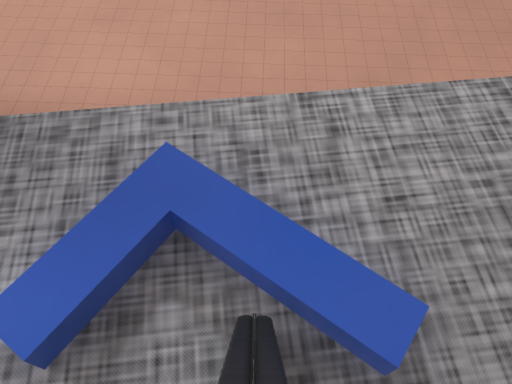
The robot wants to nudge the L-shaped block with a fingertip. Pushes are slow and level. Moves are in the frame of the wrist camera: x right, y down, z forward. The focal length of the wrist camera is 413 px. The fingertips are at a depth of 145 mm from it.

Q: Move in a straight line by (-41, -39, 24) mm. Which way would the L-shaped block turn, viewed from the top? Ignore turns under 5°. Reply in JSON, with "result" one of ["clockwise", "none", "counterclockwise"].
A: {"result": "none"}

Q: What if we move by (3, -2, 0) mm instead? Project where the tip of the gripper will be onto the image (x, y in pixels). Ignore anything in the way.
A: (263, 318)

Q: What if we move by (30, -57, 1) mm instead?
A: (340, 163)
